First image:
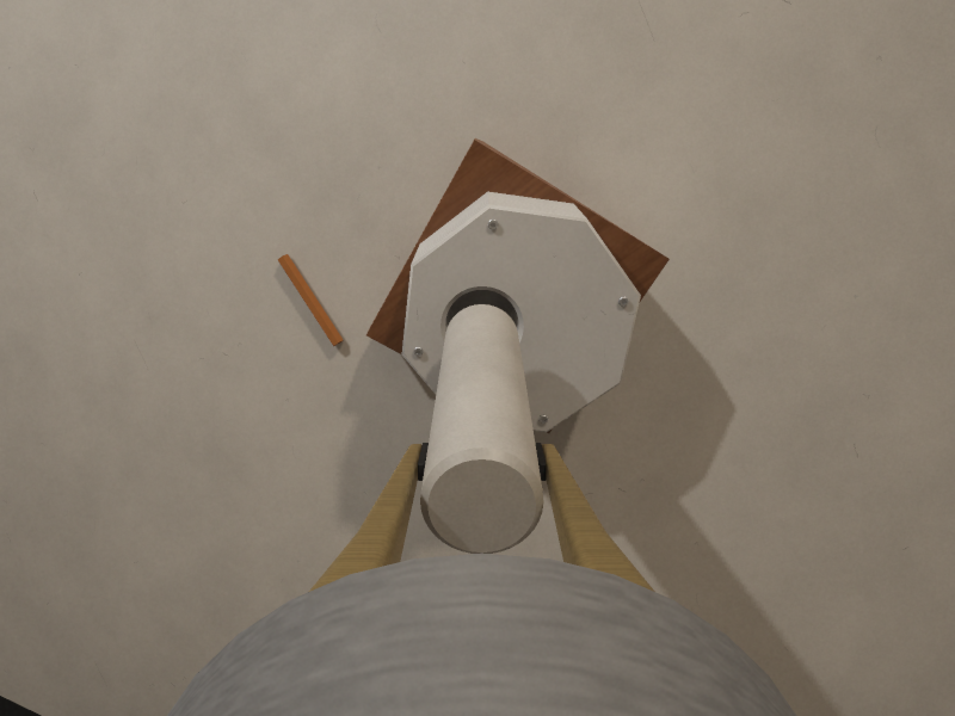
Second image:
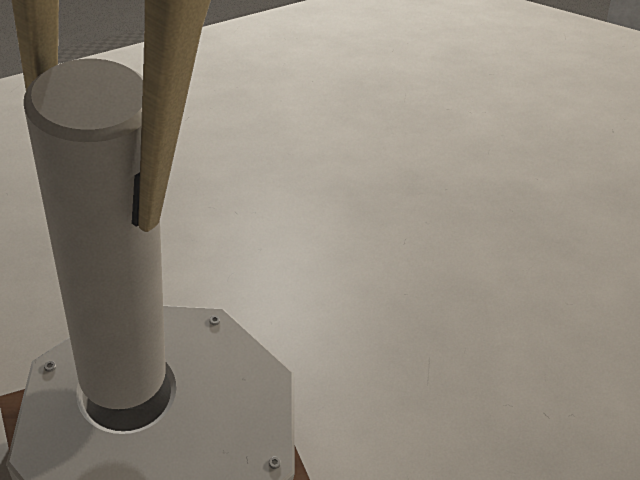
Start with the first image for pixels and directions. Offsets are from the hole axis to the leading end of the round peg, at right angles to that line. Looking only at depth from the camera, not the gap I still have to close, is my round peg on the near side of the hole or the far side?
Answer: It's on the far side.
